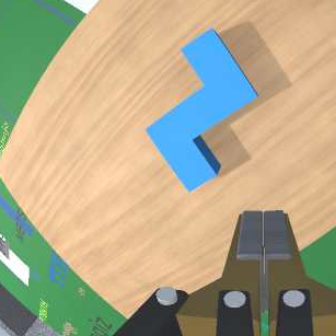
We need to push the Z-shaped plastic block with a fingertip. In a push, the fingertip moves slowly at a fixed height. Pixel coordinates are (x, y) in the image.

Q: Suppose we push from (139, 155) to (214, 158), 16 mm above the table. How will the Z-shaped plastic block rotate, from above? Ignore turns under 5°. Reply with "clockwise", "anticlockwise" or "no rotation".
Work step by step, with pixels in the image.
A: In the image, it goes mostly right.
The center of mass is at (201, 111).
The push's line passes below the center of mass.
Pushing right, below the center of mass, turns it counterclockwise.
Answer: anticlockwise
